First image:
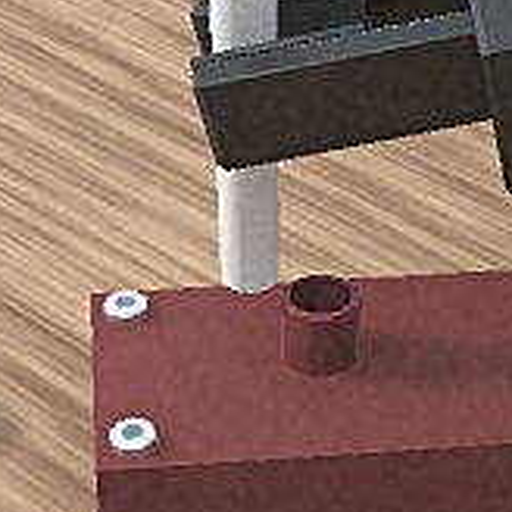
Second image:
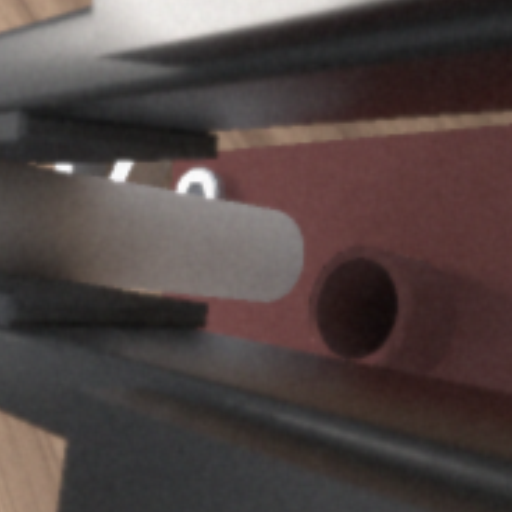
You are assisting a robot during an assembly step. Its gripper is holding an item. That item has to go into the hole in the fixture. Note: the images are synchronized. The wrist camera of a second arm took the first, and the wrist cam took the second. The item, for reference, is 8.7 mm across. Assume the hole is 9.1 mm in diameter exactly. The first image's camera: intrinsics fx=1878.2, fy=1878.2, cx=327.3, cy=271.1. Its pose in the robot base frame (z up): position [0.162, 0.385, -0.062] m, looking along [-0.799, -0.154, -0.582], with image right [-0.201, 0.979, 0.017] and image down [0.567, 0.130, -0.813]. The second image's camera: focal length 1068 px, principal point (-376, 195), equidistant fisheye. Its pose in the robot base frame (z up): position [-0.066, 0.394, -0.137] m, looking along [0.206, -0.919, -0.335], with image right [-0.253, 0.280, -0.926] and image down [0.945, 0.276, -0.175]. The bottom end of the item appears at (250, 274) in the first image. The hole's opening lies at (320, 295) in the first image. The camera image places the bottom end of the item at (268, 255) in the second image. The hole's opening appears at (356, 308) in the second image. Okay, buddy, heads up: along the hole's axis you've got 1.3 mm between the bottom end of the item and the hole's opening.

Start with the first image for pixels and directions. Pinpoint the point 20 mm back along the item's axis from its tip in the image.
(247, 164)
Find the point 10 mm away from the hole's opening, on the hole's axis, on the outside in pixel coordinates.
(321, 239)
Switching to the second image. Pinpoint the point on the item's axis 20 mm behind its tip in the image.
(132, 236)
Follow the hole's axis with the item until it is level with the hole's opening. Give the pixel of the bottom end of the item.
(275, 257)
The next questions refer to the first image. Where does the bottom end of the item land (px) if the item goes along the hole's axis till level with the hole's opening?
(250, 281)
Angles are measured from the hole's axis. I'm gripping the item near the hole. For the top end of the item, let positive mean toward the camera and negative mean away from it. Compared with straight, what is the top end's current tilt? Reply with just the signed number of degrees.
4
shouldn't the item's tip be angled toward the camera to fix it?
yes
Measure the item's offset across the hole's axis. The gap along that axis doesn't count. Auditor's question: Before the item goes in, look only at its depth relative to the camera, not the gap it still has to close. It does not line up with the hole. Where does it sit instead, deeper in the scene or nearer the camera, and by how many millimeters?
Deeper in the scene, 3.5 mm
